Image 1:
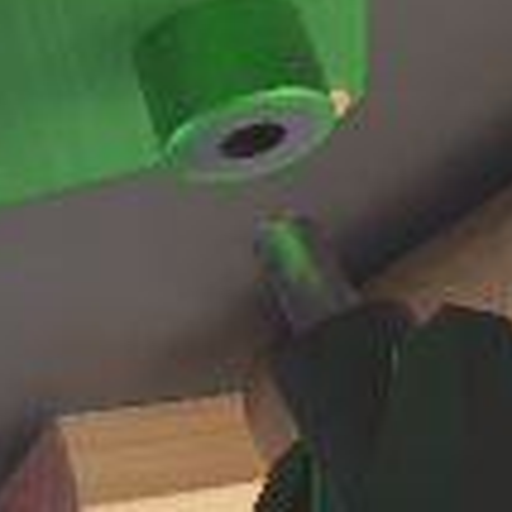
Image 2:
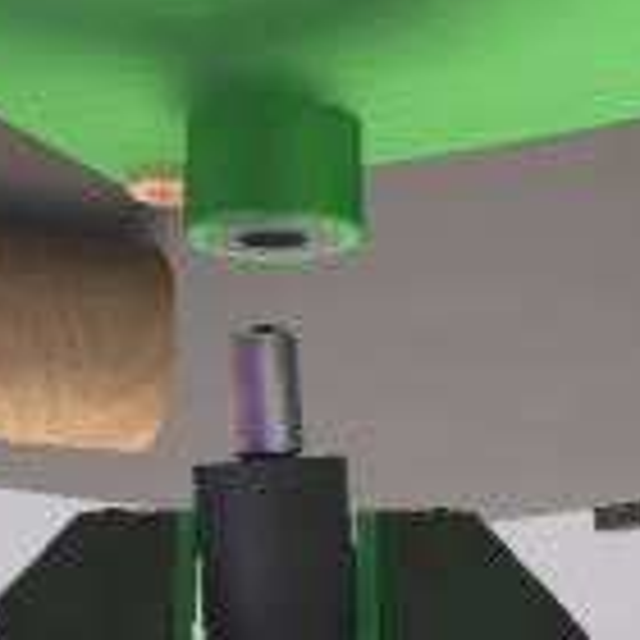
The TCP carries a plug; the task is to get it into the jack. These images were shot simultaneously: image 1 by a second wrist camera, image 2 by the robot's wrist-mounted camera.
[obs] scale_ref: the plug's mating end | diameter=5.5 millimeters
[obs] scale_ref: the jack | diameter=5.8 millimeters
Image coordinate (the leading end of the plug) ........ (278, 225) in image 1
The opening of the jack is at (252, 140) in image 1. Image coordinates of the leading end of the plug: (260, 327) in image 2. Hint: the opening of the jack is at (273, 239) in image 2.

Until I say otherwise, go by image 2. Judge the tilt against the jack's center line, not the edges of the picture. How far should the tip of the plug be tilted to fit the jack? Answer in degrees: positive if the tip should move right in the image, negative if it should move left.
+4°
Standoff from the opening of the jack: 7.4 mm
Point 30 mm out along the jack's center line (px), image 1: (376, 477)
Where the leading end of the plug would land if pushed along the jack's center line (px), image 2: (260, 240)
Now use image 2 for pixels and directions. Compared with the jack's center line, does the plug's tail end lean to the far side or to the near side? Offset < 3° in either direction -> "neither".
Far side
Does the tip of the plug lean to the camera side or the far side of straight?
It leans to the camera side, by 6°.
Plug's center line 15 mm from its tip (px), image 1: (362, 382)
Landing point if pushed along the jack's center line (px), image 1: (250, 146)
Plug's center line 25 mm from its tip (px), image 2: (281, 633)
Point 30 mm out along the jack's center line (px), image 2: (271, 604)
